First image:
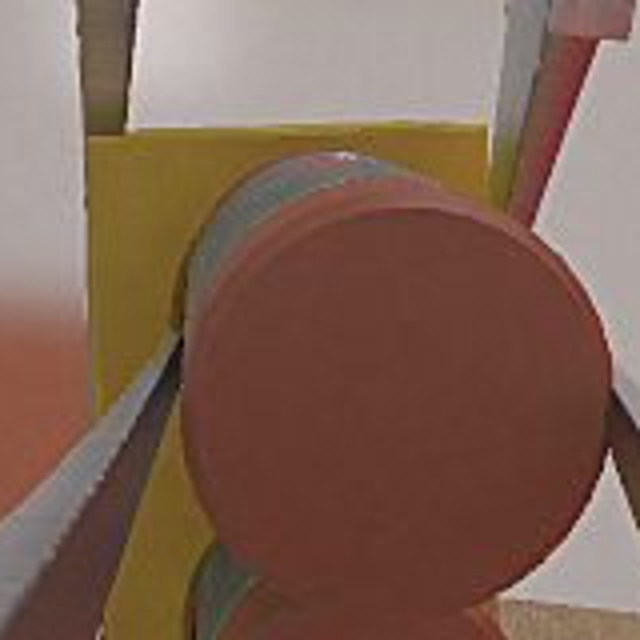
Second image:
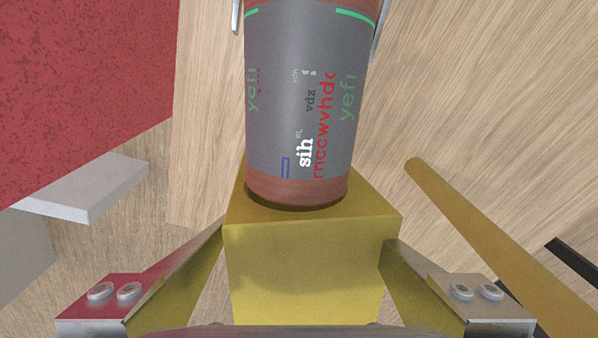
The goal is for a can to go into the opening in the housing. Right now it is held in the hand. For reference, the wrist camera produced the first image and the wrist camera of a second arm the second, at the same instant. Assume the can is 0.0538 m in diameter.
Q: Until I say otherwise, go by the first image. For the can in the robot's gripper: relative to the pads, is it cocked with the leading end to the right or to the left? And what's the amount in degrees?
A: left, 8°

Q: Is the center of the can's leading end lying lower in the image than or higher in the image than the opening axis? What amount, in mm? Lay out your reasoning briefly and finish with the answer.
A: Leading end at (326, 285), opening at (321, 314)
Gap along the axis ≈ 3.4 mm
Pushed straight in, it lands at (323, 282)
Its miss has a component of 32.1 px toward the top of the picture
Scale that way ≈ 5.0 px/mm
Offset = 32.1 / 5.0 = 6.4 mm
=> higher, 6.4 mm

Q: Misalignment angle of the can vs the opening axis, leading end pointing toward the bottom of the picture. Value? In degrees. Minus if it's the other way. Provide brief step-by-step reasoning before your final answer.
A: Leading end at (326, 285)
50 mm back along its center line: (359, 339)
If it were straight, that would be at (375, 332)
The difference has a component of 6.4 px toward the bottom of the picture
At about 6.41 px/mm, that's 6.4 / 6.41 = 1.0 mm
Its back end leans asin(1.0 / 50) = 1° that way, so its leading end points toward the top of the picture
=> -1

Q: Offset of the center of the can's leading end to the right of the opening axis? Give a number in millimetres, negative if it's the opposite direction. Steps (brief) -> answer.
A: Leading end at (326, 285), opening at (321, 314)
Gap along the axis ≈ 3.4 mm
Pushed straight in, it lands at (323, 282)
Its miss has a component of 2.1 px to the right
Scale that way ≈ 4.98 px/mm
Offset = 2.1 / 4.98 = 0.4 mm
=> 0.4
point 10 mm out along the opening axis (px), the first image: (329, 323)
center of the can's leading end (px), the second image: (296, 182)
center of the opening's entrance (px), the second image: (295, 183)
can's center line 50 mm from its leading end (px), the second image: (304, 84)
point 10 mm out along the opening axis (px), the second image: (296, 167)
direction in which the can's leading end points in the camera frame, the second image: [-0.07, 0.93, 0.36]
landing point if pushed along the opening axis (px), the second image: (296, 188)

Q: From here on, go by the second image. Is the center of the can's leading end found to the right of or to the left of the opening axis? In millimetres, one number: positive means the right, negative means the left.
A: 0.4

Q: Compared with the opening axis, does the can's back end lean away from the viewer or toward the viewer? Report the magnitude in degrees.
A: away, 1°
